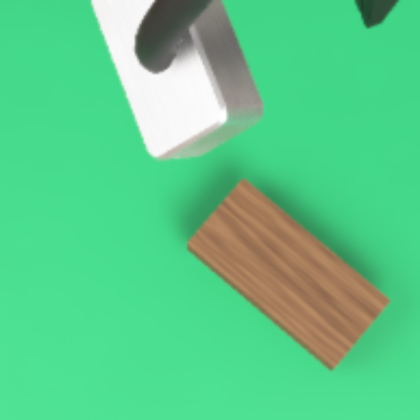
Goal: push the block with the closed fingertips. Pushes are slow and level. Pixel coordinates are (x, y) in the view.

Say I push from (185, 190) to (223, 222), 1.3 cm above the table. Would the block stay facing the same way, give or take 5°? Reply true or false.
true
